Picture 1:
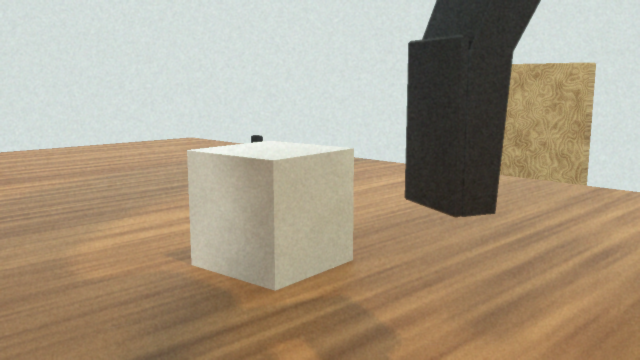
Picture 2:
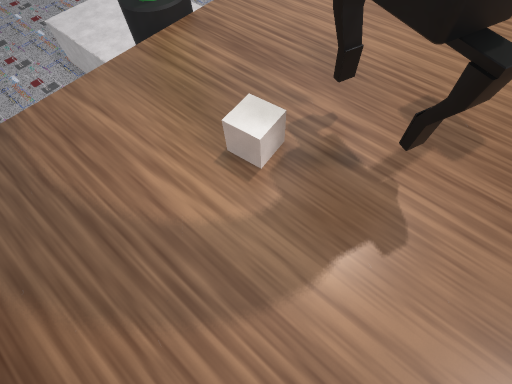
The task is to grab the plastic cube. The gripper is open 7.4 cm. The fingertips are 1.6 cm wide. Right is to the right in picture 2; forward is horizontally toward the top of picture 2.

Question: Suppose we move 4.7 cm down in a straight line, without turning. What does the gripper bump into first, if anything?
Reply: The table
